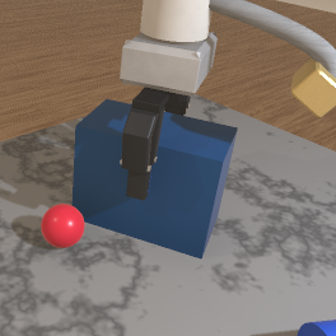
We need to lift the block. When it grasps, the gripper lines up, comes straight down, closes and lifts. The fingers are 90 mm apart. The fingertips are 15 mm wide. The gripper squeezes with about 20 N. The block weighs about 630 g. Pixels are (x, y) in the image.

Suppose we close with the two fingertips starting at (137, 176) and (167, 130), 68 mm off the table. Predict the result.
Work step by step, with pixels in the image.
Way in: clear.
The fingers overlap it by 23 mm from their tips.
Width at the pads: 64 mm
Once gripped, the pads press on it head-on.
Weight: about 630 g
Center of mass: (151, 174), 1 mm horizontally from the middle of where it's gripped
The pads can hold that.
Answer: It's held firmly, and lifts cleanly.
